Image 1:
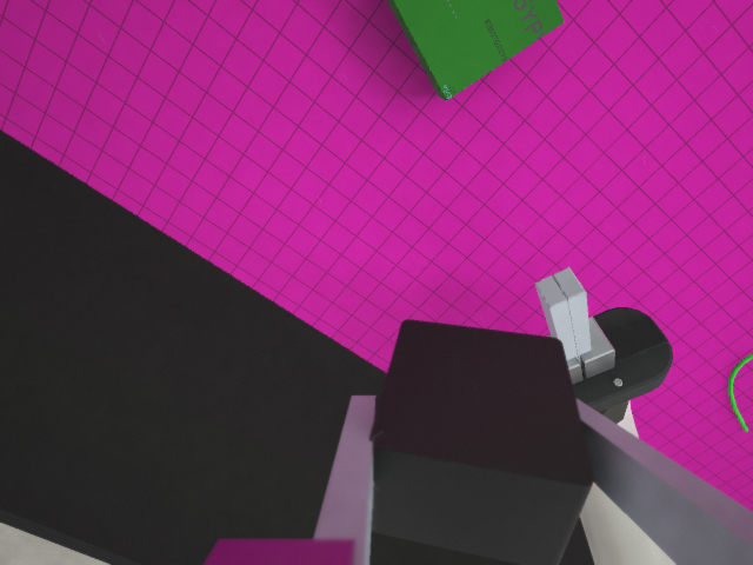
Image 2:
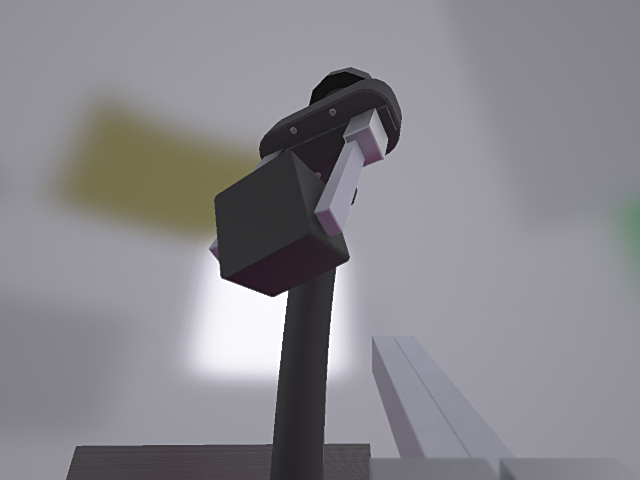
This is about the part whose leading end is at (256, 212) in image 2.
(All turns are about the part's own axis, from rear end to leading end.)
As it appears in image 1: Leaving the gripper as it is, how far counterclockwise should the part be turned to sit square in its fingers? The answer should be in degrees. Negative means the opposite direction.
12

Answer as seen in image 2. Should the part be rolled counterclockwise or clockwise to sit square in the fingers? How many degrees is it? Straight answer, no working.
Clockwise, 12 deg

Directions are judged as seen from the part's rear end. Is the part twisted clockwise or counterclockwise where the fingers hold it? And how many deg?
Clockwise, 12 deg

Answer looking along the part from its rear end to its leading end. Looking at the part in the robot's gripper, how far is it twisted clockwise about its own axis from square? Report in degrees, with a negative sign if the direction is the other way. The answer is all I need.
12
